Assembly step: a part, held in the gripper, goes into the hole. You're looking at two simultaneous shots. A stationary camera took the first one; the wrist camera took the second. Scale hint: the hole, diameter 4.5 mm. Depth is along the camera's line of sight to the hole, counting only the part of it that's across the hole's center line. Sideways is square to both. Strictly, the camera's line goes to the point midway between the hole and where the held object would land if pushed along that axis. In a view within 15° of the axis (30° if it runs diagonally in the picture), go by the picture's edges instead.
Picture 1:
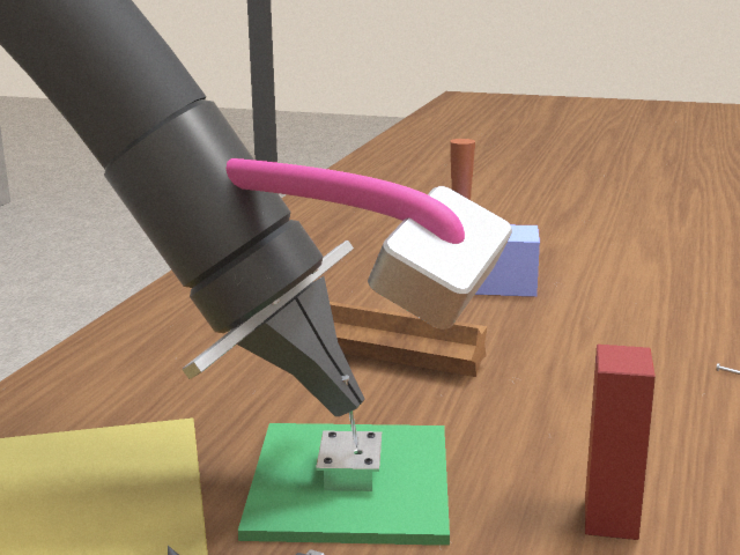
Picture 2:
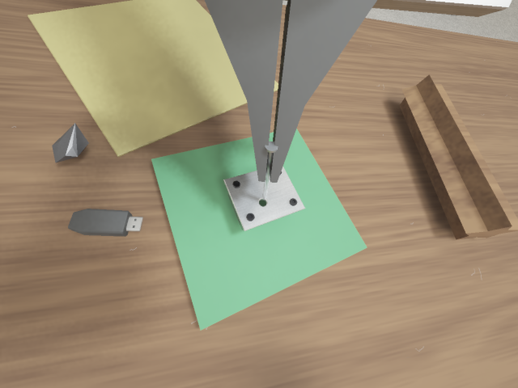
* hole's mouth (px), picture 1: (358, 451)
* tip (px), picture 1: (357, 448)
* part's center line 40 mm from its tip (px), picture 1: (344, 380)
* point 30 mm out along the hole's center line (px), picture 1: (357, 398)
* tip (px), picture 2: (264, 200)
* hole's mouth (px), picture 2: (263, 202)
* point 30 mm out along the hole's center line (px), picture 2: (277, 174)
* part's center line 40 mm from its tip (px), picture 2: (271, 149)
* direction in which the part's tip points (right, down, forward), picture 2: [-0.05, 0.51, 0.86]
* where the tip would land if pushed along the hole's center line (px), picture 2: (263, 201)
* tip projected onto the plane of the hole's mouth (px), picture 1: (357, 451)
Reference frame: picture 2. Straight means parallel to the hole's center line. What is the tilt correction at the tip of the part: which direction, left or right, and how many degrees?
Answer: Left, 9°
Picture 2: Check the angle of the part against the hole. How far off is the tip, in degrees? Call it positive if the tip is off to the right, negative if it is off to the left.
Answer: +9°
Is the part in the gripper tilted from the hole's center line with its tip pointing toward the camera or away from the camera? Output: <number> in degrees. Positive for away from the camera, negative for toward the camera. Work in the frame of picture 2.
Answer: -1
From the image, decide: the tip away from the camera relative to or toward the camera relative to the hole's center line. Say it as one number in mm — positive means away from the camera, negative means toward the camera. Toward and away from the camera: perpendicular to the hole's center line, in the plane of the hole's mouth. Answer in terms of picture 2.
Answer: +0.6
